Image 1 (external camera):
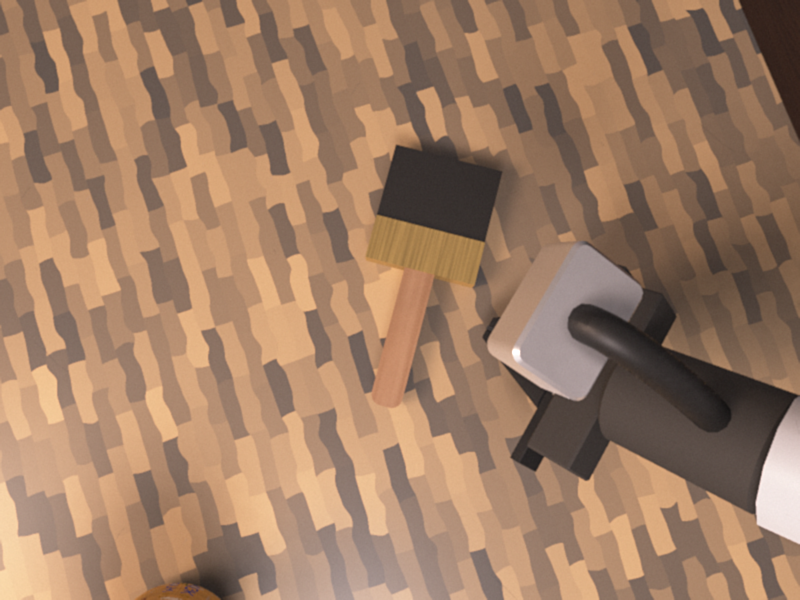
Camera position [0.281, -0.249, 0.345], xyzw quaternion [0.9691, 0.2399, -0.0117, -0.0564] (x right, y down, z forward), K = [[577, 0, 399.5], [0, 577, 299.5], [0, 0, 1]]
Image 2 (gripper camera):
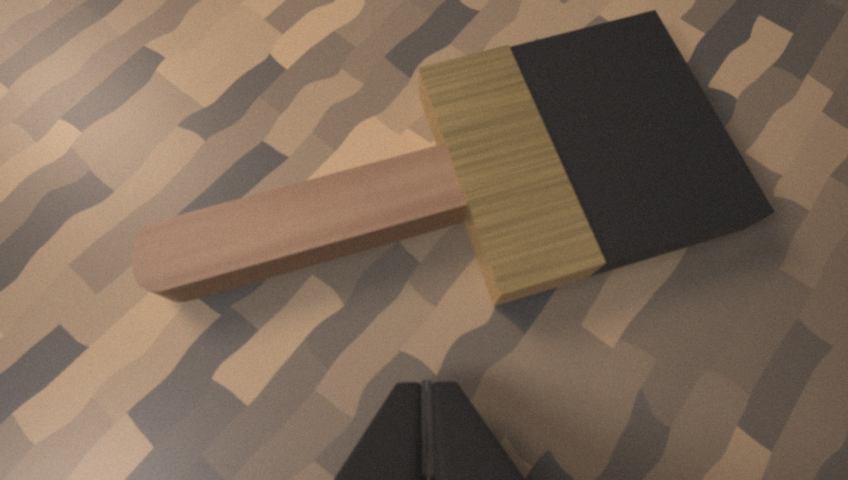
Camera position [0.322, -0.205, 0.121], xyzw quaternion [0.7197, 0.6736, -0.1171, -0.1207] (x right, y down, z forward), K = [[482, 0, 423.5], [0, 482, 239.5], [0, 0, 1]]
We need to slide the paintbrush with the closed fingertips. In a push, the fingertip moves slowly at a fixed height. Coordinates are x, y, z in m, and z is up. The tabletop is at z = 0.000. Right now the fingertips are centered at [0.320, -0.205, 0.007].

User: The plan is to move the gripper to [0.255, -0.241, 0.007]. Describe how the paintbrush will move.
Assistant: It slides, and turns clockwise by about 25° (seen from above).
